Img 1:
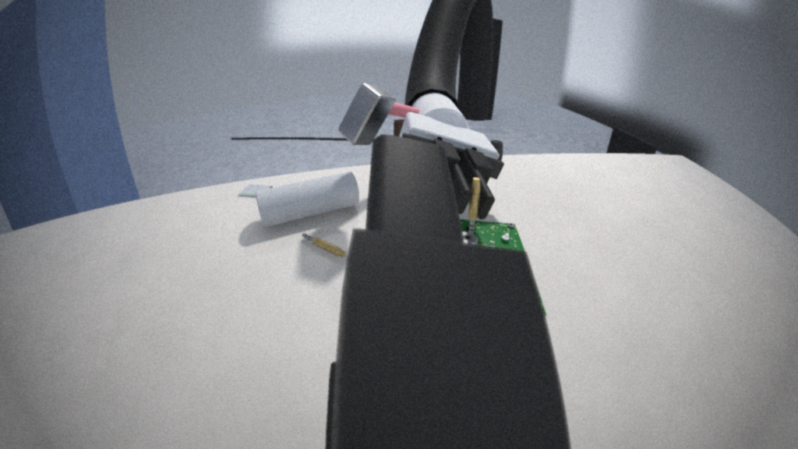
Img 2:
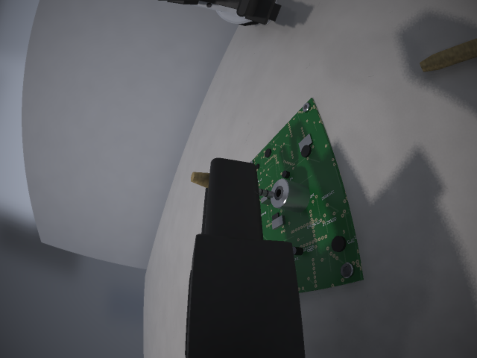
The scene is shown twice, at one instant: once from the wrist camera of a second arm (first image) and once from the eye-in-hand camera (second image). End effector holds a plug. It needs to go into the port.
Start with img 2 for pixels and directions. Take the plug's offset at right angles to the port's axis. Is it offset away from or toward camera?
Away
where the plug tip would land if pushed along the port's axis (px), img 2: (276, 195)
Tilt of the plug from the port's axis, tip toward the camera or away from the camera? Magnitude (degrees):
away, 5°
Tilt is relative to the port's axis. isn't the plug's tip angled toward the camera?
no
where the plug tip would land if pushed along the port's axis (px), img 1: (470, 237)
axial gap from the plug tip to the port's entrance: 0.0024 m
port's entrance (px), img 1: (467, 237)
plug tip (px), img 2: (272, 194)
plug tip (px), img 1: (470, 234)
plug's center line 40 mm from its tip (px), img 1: (475, 183)
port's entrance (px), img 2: (278, 193)
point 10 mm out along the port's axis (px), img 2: (262, 188)
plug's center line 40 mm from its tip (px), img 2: (199, 178)
